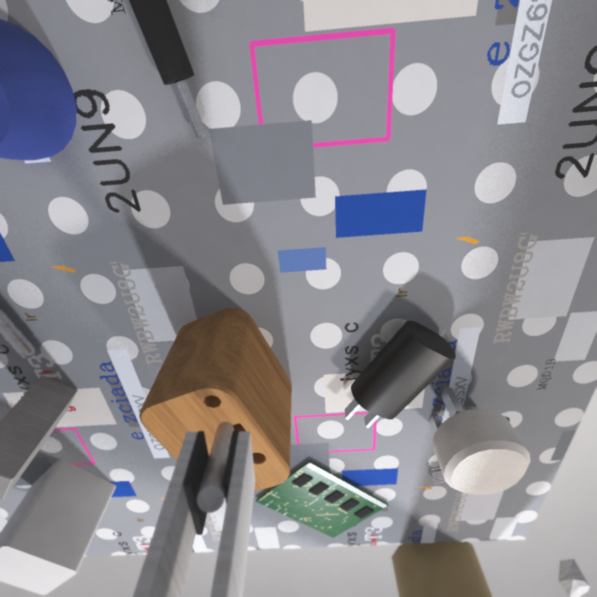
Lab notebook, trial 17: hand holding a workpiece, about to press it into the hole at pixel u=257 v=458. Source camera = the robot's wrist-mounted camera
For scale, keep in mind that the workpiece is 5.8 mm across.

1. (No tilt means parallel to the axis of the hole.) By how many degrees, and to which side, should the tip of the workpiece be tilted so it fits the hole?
2° to the right

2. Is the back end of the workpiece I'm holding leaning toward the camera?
Yes.

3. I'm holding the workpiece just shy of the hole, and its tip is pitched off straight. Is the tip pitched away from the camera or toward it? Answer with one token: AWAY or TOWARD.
AWAY

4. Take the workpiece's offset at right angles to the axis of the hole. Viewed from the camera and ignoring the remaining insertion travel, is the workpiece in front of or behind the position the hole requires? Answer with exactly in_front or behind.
in_front

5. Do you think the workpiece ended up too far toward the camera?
Yes

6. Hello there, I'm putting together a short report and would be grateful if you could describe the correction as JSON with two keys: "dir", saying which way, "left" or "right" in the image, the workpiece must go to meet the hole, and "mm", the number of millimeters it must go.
{"dir": "right", "mm": 13.2}
